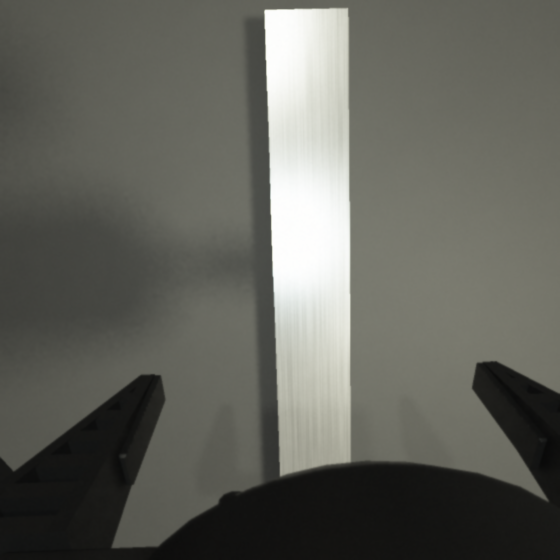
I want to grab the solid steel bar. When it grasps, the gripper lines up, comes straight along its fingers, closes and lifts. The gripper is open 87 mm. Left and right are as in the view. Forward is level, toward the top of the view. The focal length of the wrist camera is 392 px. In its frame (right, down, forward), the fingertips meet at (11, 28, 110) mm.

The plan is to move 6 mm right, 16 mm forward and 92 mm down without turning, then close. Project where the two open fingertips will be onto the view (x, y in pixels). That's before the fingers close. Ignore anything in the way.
(225, 282) and (397, 276)

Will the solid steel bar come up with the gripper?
Yes
